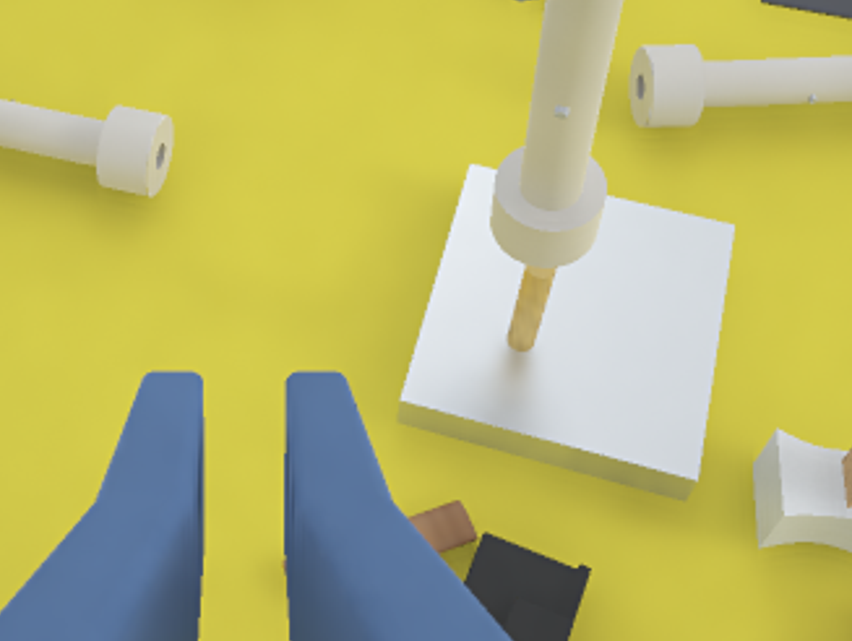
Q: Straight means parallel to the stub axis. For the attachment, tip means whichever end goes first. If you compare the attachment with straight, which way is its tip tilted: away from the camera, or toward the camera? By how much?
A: Away from the camera, 3 degrees

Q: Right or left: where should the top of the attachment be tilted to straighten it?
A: right

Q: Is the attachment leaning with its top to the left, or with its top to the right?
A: Top to the left

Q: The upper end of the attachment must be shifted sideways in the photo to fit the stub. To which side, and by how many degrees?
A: Right, 3°

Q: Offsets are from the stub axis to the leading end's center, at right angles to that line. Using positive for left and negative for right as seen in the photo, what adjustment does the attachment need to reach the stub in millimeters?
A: -1 mm

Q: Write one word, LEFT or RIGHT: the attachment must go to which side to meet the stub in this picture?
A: RIGHT
